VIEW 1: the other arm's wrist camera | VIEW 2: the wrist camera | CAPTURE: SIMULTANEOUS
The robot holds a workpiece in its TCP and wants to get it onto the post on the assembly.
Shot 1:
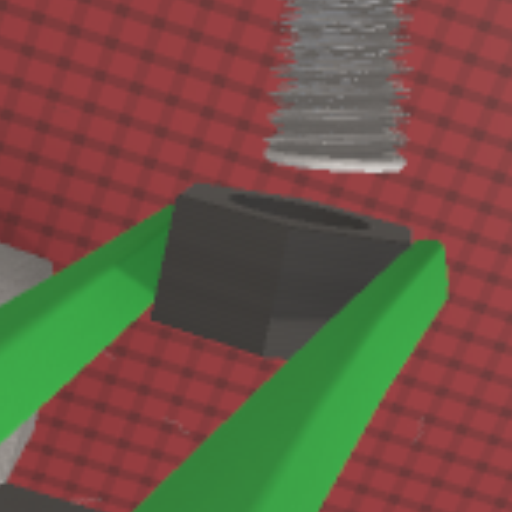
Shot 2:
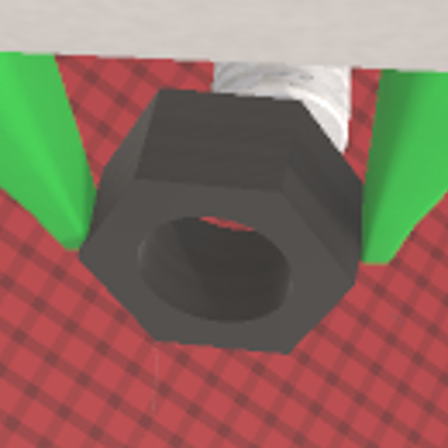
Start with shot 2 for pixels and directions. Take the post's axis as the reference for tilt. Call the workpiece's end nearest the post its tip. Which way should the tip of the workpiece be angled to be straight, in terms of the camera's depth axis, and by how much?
Toward the camera, 4°
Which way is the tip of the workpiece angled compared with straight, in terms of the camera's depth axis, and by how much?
Away from the camera, 4°
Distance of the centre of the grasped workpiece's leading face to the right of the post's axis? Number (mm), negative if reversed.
-4.3
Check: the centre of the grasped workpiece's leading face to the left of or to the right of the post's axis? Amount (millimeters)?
4.3 mm left
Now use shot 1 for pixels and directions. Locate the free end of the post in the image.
[334, 164]
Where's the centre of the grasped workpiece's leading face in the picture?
[299, 211]
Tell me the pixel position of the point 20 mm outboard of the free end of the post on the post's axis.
[321, 347]
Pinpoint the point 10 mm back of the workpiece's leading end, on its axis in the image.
[280, 300]
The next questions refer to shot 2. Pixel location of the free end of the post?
[278, 137]
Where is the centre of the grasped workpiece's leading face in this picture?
[236, 178]
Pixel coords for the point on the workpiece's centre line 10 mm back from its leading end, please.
[220, 245]
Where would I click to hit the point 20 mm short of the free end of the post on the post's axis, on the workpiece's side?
[270, 282]
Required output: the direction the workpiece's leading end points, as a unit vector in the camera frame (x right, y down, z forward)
[0.14, -0.78, 0.61]
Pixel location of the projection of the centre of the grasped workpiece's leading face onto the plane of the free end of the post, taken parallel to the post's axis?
[239, 138]
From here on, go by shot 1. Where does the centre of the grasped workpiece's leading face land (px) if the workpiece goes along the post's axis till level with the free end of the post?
[303, 159]
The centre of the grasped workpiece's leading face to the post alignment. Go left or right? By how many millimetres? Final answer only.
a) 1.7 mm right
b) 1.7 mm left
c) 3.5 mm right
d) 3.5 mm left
c
